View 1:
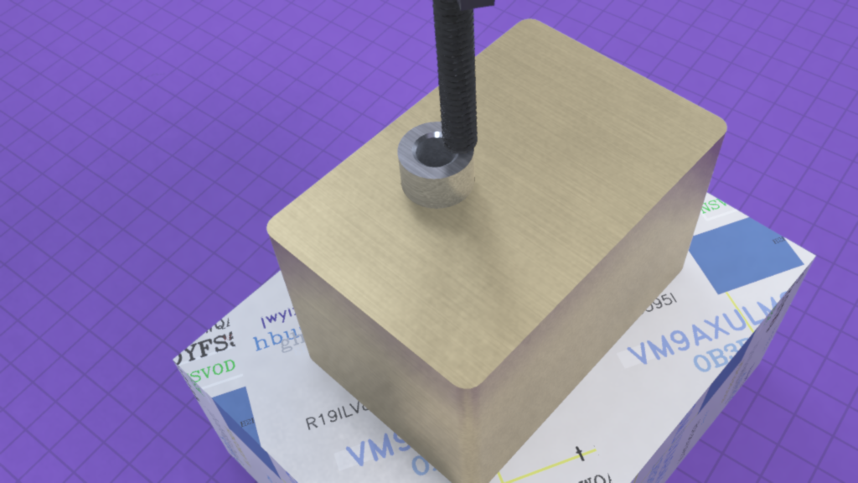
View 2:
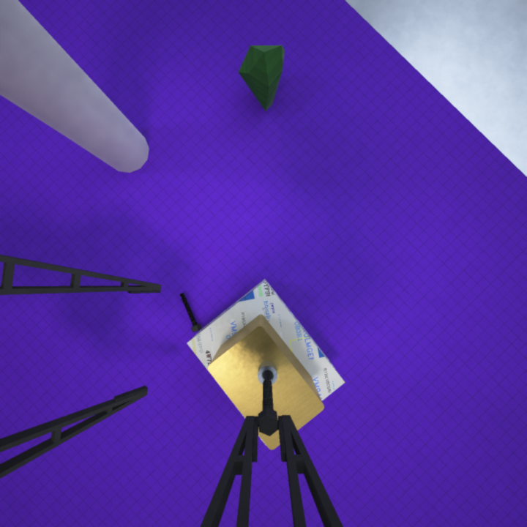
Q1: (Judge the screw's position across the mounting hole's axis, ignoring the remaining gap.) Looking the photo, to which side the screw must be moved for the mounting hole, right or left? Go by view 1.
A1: Left

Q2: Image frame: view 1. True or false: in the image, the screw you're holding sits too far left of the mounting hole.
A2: False
